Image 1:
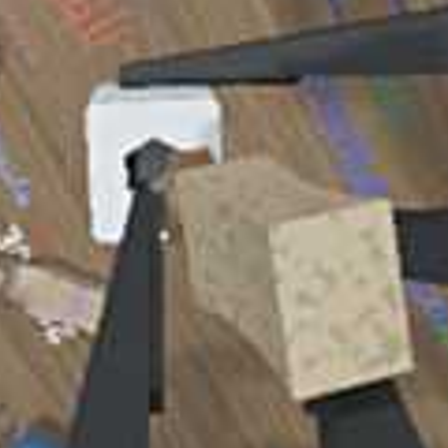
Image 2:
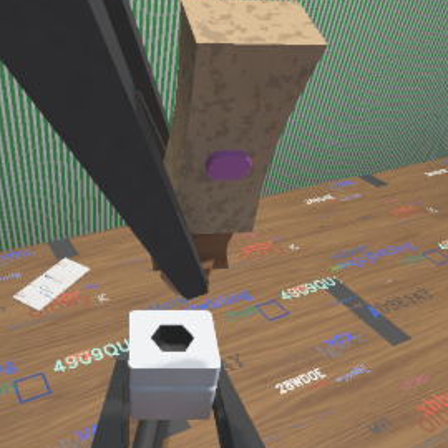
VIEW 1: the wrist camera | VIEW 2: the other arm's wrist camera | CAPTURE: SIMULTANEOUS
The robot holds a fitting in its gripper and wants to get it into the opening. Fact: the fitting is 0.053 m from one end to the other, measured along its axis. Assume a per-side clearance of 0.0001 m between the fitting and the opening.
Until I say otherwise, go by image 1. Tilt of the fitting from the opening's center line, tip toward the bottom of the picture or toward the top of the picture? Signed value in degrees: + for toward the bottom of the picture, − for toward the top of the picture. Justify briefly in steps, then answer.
Tip at (186, 199)
50 mm back along its center line: (329, 291)
If it were straight, that would be at (208, 335)
The difference has a component of 37.7 px toward the top of the picture
At about 10.11 px/mm, that's 37.7 / 10.11 = 3.7 mm
Its back end leans asin(3.7 / 50) = 4° that way, so its tip points toward the bottom of the picture
Answer: +4

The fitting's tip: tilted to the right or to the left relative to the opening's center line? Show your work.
Tip at (186, 199)
50 mm back along its center line: (329, 291)
If it were straight, that would be at (208, 335)
The difference has a component of 122.5 px to the right
At about 10.56 px/mm, that's 122.5 / 10.56 = 11.6 mm
Its back end leans asin(11.6 / 50) = 13° that way, so its tip points to the left
Answer: Left

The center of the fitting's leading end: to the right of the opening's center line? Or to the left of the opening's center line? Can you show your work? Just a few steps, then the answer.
Tip at (186, 199), opening at (155, 170)
Gap along the axis ≈ 23.7 mm
Pushed straight in, it lands at (180, 162)
Its miss has a component of 24.7 px to the right
Scale that way ≈ 6.02 px/mm
Offset = 24.7 / 6.02 = 4.1 mm
Answer: Right

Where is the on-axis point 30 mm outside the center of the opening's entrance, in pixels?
(158, 220)

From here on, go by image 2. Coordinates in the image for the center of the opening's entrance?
(172, 337)

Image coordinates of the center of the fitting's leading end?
(185, 277)

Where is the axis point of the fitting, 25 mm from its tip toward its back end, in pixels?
(207, 190)

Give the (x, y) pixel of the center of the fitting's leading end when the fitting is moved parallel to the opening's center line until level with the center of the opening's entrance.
(177, 349)

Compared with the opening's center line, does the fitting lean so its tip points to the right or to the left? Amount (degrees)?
5° left

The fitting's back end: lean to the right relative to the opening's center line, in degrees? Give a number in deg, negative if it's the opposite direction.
+5

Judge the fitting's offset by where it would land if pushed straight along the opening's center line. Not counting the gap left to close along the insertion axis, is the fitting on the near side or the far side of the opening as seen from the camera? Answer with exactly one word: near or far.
near

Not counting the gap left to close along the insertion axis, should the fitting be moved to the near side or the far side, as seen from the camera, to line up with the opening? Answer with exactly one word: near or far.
far
